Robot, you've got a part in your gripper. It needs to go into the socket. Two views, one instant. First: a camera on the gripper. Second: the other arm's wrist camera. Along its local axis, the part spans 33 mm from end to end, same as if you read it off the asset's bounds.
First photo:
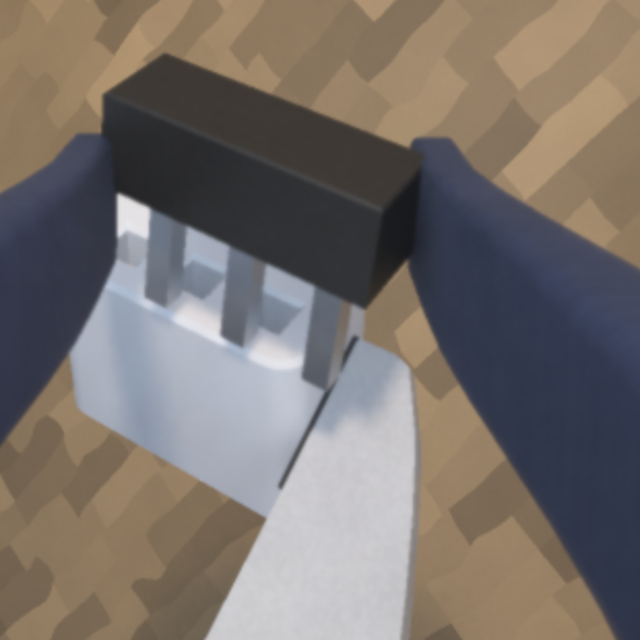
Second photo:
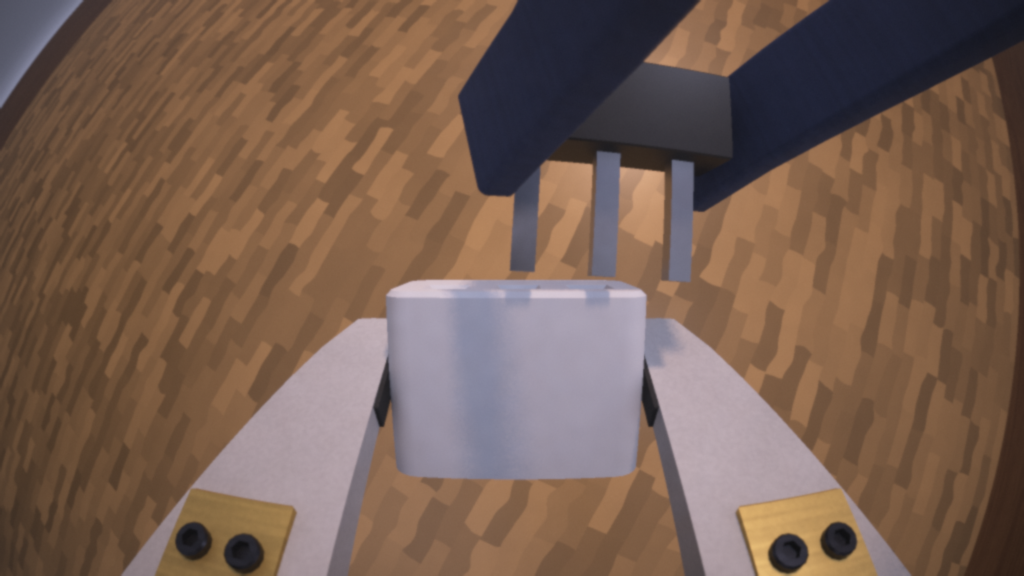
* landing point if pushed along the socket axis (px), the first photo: (239, 348)
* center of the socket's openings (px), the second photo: (518, 286)
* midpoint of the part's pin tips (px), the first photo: (238, 335)
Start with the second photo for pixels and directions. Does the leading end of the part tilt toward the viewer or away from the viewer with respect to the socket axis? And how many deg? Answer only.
toward, 6 degrees
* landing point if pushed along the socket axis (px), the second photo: (600, 292)
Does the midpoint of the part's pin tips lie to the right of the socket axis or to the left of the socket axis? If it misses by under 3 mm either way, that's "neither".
right
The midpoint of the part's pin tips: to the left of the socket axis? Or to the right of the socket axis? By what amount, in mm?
right, 13 mm
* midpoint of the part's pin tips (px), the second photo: (601, 276)
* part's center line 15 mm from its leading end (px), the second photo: (605, 178)
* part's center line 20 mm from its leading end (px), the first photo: (252, 211)
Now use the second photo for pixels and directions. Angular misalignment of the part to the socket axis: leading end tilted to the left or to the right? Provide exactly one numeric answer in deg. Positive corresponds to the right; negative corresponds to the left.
-3
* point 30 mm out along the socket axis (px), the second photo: (518, 109)
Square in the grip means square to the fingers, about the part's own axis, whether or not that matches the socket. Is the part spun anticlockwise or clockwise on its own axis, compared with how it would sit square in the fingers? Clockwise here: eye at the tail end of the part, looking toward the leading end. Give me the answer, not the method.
clockwise
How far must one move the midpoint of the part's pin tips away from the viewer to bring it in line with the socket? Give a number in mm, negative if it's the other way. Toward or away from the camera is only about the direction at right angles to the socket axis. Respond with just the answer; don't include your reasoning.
7
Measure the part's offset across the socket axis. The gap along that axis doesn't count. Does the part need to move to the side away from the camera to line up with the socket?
Yes
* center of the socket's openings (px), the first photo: (197, 275)
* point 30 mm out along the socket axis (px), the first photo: (189, 98)
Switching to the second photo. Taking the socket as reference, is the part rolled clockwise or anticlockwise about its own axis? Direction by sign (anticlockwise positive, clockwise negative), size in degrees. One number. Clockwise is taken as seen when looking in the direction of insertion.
1
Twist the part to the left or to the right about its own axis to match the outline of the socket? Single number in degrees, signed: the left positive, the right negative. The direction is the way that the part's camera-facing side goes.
1
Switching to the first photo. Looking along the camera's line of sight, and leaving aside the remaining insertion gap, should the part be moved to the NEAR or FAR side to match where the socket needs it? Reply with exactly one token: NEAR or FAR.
FAR
